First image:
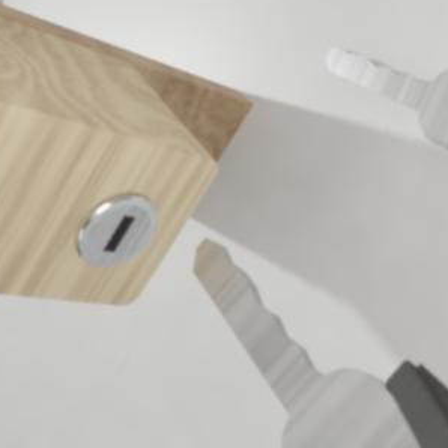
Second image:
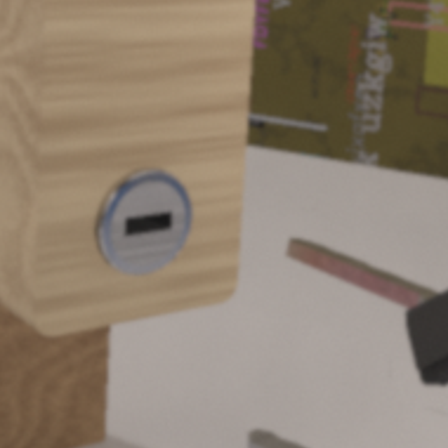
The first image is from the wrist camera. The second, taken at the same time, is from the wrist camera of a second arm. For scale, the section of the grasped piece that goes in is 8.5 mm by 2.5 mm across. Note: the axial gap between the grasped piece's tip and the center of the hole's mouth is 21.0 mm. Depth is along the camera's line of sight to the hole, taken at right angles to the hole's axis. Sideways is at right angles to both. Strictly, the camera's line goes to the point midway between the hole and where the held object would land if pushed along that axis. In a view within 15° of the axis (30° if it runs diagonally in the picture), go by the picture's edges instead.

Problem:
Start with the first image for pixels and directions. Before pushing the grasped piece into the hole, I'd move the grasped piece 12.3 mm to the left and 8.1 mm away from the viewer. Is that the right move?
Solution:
Not yet. Turn the grasped piece 14° anticlockwise, as seen from its back end. Then make that move, and guide it straight in.
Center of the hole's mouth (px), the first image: (119, 233)
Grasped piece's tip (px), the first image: (204, 245)
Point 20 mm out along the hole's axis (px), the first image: (162, 304)
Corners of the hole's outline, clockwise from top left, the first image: (124, 214), (136, 217), (114, 252), (102, 250)
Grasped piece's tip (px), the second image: (295, 246)
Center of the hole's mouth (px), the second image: (148, 223)
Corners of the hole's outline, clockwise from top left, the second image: (124, 217), (172, 211), (171, 229), (124, 236)
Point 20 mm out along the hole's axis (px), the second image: (216, 258)
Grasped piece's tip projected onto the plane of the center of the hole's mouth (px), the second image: (221, 211)
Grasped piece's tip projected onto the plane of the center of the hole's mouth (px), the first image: (153, 175)
